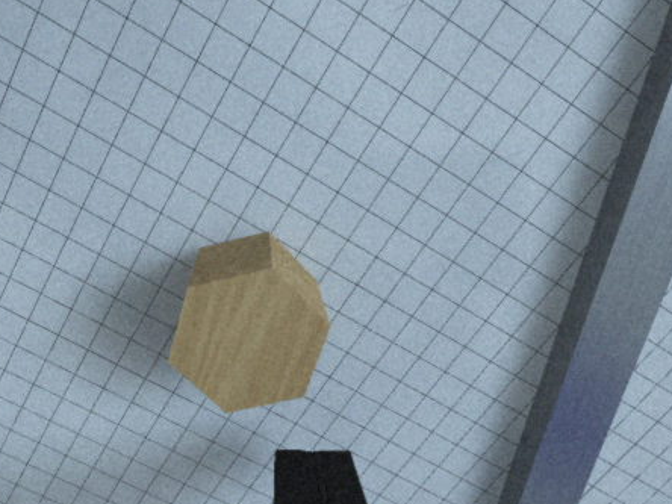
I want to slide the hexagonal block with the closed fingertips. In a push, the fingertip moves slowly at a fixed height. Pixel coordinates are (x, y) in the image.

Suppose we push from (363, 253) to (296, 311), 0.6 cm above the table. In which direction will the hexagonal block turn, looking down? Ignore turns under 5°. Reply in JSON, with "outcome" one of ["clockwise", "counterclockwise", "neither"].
{"outcome": "clockwise"}
